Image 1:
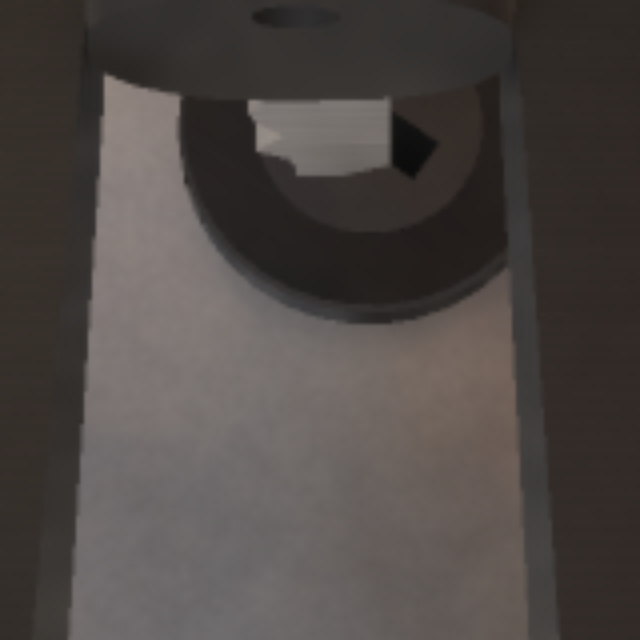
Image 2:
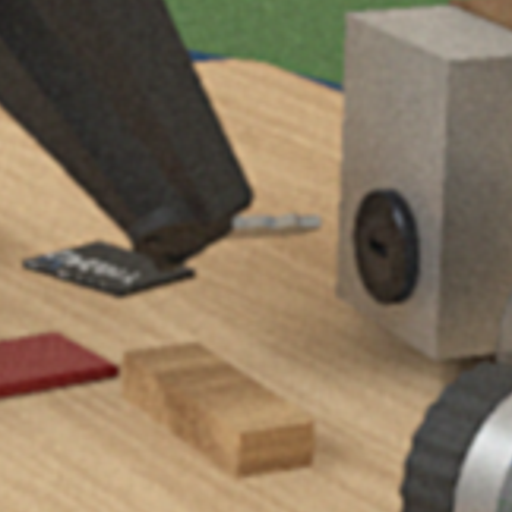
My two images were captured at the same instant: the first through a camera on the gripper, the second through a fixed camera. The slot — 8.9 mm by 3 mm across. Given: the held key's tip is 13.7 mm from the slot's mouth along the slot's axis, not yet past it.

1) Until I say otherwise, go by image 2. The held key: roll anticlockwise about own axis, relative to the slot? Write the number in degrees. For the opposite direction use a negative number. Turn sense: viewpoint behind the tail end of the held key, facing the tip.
35
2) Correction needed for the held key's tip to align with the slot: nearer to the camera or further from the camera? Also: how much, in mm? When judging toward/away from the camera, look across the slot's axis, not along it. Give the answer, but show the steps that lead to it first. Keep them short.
Image 2: tip at (318, 222), slot at (377, 247)
Image 1: tip at (318, 155), slot at (369, 122)
Let g be the gap along the axis, d the offset away from image 2's camera, and s the offset downward in image 2
s ≈ -6.5 mm
In image 2 it looks 11.7 mm out along the axis: 0.9 g + 0.44 d = 11.7
In image 1 it looks -2.8 mm across the axis (right is positive): 0.97 d + 0.24 s = -2.8
Solving: g = 13.6 mm, d = -1.3 mm
=> Further, 1.3 mm
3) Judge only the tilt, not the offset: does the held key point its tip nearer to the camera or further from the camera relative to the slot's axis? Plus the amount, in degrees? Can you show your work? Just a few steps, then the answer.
If it were straight, the held key would be seen about 65° from end-on
It's seen about 64° from end-on
Its tail end leans 65 - 64 = 1° nearer to the camera, so its tip points further from the camera
=> Further, 1°
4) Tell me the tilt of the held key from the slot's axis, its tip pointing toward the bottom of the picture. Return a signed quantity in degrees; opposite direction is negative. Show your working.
Tip at (318, 222)
30 mm back along its center line: (184, 229)
If it were straight, that would be at (184, 236)
The difference has a component of 7.0 px toward the top of the picture
At about 4.96 px/mm, that's 7.0 / 4.96 = 1.4 mm
Its tail end leans asin(1.4 / 30) = 3° that way, so its tip points toward the bottom of the picture
=> 3
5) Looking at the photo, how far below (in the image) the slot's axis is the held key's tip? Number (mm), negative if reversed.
-6.5
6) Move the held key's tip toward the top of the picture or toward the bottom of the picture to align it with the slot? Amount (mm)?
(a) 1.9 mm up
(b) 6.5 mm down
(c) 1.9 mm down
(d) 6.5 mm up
b
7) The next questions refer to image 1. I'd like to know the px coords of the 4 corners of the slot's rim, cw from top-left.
(325, 65), (439, 143), (413, 180), (299, 101)
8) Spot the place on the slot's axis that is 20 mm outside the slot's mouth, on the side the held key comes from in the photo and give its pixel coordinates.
(375, 28)
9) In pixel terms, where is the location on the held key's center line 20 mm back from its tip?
(307, 71)
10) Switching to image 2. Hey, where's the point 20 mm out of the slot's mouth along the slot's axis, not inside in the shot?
(291, 257)
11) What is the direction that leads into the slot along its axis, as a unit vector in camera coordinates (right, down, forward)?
[0.88, -0.03, 0.48]
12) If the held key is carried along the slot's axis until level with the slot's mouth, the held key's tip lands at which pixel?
(377, 216)
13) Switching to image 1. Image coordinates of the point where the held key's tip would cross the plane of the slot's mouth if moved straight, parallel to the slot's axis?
(318, 210)
